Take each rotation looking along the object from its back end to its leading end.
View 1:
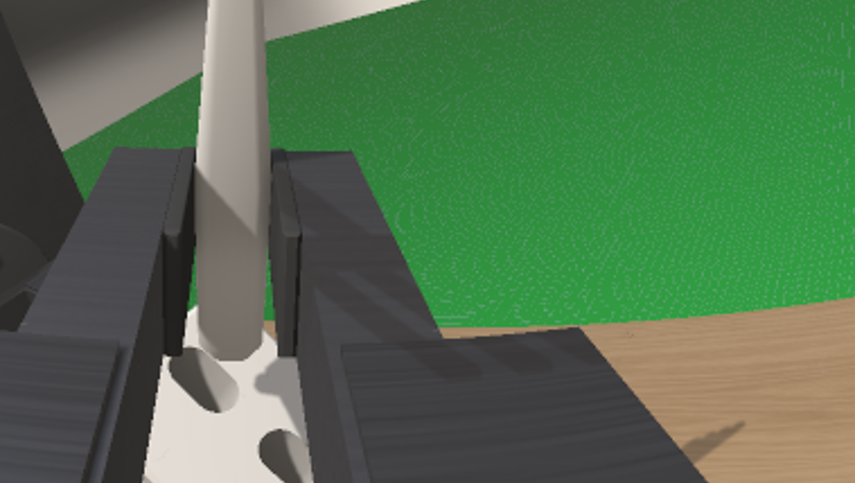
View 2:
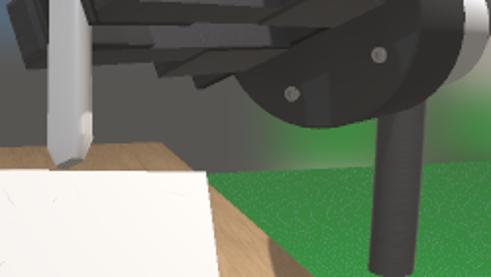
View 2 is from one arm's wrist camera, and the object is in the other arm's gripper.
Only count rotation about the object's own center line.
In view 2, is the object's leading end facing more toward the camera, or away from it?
Toward
